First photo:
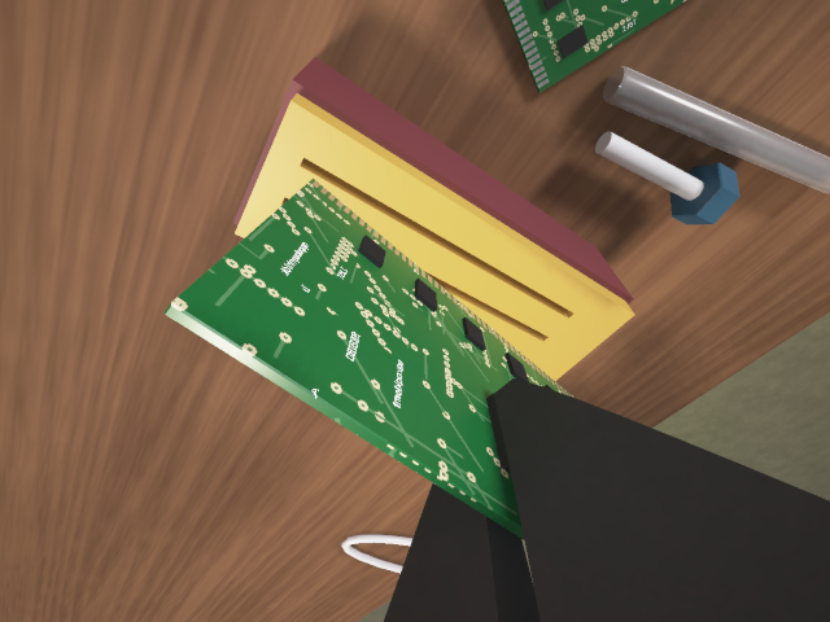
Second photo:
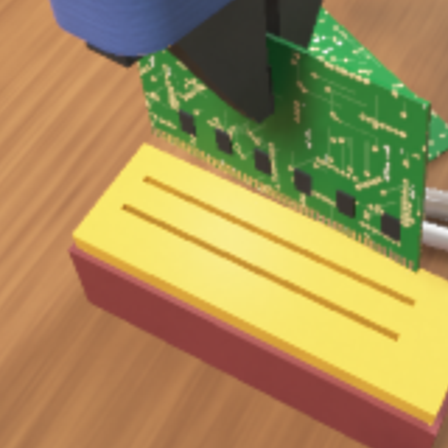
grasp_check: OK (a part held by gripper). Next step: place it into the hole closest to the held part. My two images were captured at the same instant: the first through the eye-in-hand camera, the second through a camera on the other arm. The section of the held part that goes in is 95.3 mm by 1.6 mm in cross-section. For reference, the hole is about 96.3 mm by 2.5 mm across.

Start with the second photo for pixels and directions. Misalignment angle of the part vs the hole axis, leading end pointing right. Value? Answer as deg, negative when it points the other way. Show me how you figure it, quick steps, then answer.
Leading end at (275, 196)
20 mm back along its center line: (270, 146)
If it were straight, that would be at (274, 155)
The difference has a component of 3.9 px left
At about 3.71 px/mm, that's 3.9 / 3.71 = 1.1 mm
Its rear end leans asin(1.1 / 20) = 3° that way, so its leading end points right
=> 3
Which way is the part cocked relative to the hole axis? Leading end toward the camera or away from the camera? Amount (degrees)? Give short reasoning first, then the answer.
Leading end at (275, 196)
20 mm back along its center line: (270, 146)
If it were straight, that would be at (274, 155)
The difference has a component of 10.5 px away from the camera
At about 3.01 px/mm, that's 10.5 / 3.01 = 3.5 mm
Its rear end leans asin(3.5 / 20) = 10° that way, so its leading end points toward the camera
=> 10° toward
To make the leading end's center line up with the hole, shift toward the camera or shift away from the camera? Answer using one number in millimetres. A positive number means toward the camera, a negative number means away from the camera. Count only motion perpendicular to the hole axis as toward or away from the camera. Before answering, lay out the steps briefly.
The second photo: leading end at (275, 196), hole at (273, 238)
The first photo: leading end at (470, 313), hole at (455, 249)
Let g be the gap along the axis, d the offset away from the second photo's camera, and s the offset to the right in the second photo
s ≈ 0.8 mm
In the second photo it looks 11.8 mm out along the axis: 0.51 g + 0.86 d = 11.8
In the first photo it looks 16.1 mm out along the axis: 0.51 g - 0.82 d + 0.25 s = 16.1
Solving: g = 27.3 mm, d = -2.4 mm
=> -2.4
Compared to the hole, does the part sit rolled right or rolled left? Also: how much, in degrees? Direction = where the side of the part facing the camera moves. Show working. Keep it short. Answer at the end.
Across its leading end, its midline runs from (160, 135) to (410, 268)
Matched to the hole, that would run from (145, 149) to (422, 249)
So it's rolled about 9° left
=> 9° left
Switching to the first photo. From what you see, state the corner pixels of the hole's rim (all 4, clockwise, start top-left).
(309, 160), (570, 311), (565, 316), (305, 169)
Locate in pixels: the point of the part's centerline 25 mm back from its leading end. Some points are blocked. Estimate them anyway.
(483, 374)
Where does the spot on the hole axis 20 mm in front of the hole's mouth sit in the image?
(464, 289)
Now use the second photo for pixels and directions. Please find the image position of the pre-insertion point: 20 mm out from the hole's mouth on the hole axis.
(272, 203)
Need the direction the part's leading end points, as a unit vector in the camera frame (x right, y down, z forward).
[0.04, 0.73, 0.69]
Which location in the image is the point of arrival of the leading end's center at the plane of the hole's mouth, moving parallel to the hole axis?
(276, 244)
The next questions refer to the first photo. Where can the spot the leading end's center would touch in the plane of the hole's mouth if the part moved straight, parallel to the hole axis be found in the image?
(457, 256)
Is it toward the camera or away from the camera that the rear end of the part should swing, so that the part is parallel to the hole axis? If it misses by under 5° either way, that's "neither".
Away
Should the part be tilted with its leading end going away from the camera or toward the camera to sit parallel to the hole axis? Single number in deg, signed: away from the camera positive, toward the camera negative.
-11
